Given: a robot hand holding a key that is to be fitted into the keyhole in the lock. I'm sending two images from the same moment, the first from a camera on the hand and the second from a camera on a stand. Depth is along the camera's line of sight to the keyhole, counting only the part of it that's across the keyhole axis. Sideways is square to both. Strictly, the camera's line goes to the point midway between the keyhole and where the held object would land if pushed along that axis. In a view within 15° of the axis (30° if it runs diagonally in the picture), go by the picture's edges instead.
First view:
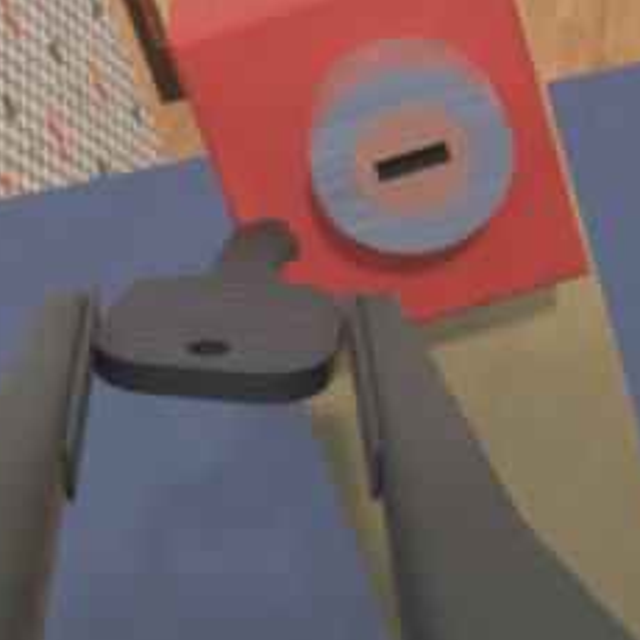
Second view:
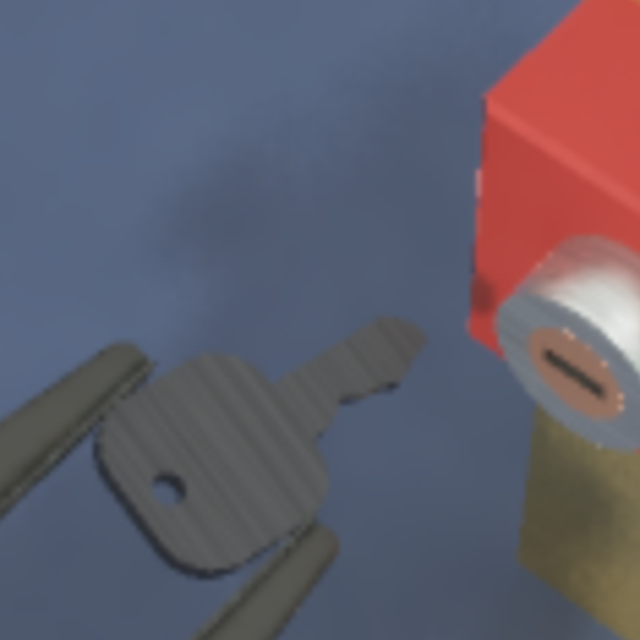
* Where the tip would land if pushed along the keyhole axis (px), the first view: [272, 200]
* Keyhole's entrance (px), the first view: [412, 161]
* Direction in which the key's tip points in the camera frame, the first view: [0.19, -0.29, 0.94]
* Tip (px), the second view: [419, 334]
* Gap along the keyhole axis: 8.2 mm
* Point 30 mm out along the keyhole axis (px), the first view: [444, 272]
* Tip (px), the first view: [274, 228]
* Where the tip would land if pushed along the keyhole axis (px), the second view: [461, 292]
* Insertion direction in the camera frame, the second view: [0.63, -0.68, 0.39]
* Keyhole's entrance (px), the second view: [575, 373]

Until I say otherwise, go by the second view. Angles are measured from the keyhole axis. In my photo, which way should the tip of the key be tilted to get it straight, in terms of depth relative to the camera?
Toward the camera

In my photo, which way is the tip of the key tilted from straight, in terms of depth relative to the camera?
Away from the camera
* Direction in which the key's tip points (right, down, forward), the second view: [0.72, -0.51, 0.47]

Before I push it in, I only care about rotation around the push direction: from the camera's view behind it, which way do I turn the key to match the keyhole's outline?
Counterclockwise

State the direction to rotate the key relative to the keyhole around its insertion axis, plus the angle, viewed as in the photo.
counterclockwise, 19°
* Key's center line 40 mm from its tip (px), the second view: [162, 496]
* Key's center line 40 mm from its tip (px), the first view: [207, 365]
